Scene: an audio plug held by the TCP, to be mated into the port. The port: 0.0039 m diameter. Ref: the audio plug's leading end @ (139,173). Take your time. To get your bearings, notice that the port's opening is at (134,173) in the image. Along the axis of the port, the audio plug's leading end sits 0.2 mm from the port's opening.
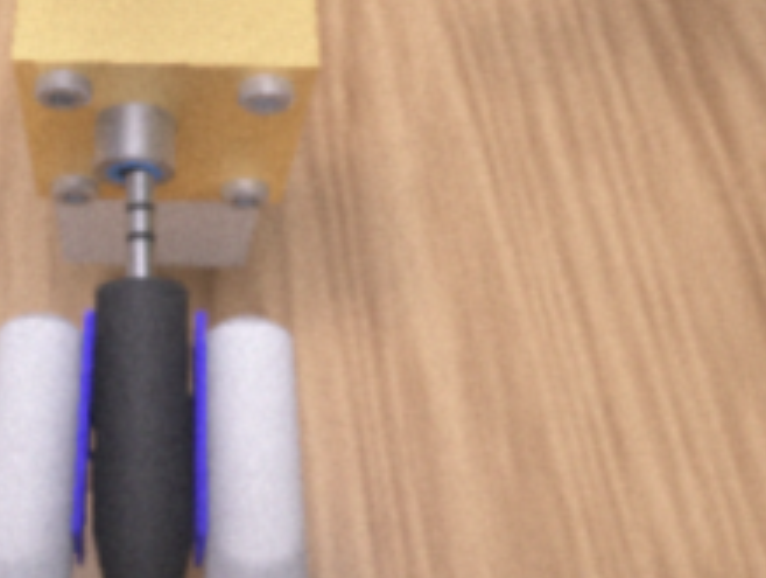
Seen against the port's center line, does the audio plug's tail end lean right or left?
right
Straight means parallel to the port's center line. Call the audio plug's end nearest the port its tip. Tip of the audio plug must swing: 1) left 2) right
2
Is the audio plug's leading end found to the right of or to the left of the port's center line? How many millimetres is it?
right, 0.7 mm
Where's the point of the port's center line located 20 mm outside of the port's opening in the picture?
(128,345)
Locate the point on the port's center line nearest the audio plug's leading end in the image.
(134,174)
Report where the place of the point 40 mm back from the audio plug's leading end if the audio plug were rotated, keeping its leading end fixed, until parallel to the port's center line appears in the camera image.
(128,555)
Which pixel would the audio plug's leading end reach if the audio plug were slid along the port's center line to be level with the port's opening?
(139,171)
